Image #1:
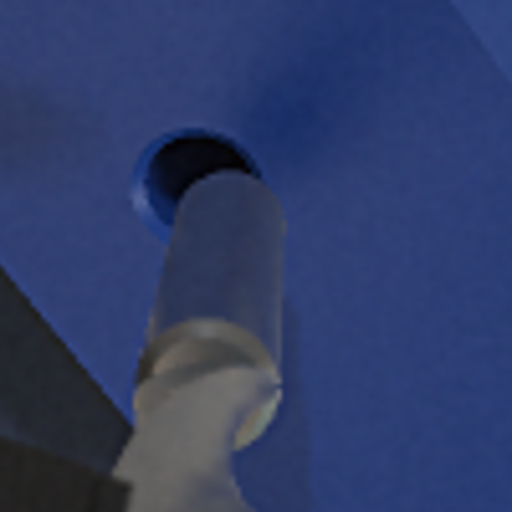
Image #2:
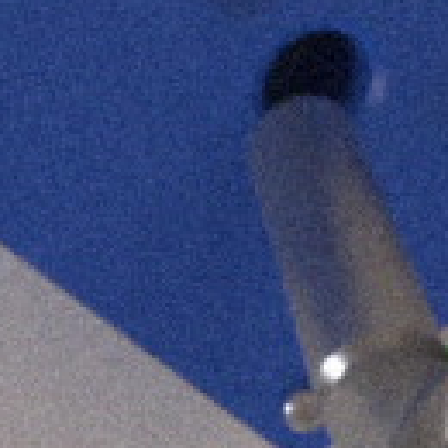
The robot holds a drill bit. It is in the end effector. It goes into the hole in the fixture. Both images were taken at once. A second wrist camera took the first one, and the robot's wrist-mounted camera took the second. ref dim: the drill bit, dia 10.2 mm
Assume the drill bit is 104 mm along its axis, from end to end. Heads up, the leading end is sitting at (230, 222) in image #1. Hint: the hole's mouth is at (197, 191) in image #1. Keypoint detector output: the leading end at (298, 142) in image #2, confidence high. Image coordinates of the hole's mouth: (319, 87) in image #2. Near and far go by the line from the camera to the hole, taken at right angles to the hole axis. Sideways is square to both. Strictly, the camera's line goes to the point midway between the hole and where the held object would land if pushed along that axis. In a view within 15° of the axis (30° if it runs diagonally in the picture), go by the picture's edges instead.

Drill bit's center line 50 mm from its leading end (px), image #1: (203, 408)
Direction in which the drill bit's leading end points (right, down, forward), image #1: [0.00, -0.22, 0.98]
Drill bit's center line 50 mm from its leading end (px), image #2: (394, 413)
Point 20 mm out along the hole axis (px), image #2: (375, 129)
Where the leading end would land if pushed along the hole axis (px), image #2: (273, 119)
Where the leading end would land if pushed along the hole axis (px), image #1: (247, 177)
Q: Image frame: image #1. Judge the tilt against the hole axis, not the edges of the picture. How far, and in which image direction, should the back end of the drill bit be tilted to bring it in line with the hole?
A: 3° to the left
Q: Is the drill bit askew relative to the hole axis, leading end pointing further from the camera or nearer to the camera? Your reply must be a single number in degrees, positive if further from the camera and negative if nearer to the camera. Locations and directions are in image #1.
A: 11
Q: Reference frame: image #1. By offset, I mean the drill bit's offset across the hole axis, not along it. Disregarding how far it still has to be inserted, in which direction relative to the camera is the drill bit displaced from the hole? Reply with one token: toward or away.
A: toward
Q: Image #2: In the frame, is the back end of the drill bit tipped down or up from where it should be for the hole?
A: down
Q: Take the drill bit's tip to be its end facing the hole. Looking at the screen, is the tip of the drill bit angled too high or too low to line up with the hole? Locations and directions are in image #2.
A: Too high
